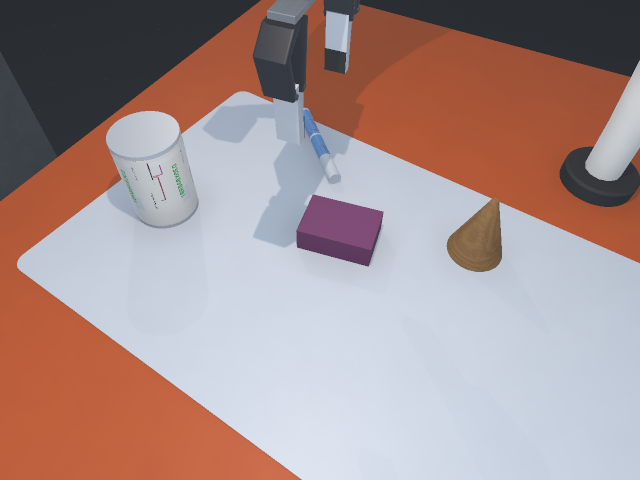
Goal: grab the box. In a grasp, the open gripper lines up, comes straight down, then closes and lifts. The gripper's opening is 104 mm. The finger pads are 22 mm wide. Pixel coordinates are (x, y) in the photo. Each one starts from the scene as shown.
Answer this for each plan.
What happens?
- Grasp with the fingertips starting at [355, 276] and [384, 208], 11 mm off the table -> It's held firmly, and lifts cleanly.
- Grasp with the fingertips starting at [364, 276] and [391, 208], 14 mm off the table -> It's held firmly, and lifts cleanly.
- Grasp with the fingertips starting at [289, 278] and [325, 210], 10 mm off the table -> A finger hits the box on the way in.
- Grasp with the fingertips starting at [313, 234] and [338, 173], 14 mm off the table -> A finger hits the box on the way in.
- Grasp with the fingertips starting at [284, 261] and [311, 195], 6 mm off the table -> It's held firmly, and lifts cleanly.
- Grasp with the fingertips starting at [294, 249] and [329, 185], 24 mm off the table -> It's held firmly, and lifts cleanly.
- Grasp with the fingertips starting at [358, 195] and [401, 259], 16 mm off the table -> It slips out as the fingers close.
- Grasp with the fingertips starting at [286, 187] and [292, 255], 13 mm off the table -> A finger catches its edge, and pushes it aside.
